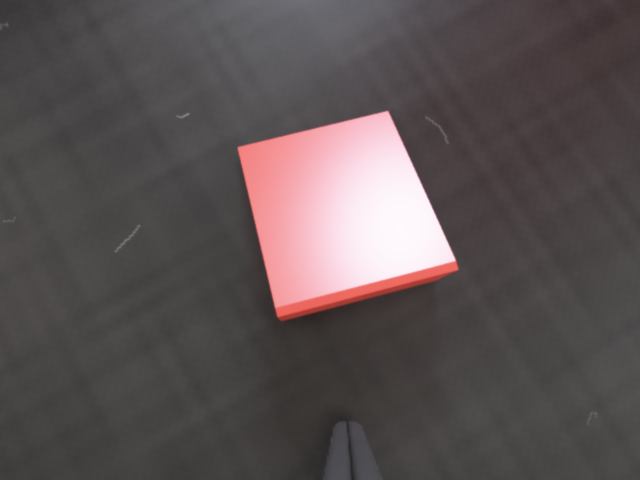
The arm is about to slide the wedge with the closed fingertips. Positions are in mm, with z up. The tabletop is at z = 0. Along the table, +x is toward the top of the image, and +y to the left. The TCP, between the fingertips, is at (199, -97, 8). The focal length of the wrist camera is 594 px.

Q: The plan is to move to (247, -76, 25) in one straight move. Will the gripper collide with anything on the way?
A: Yes.
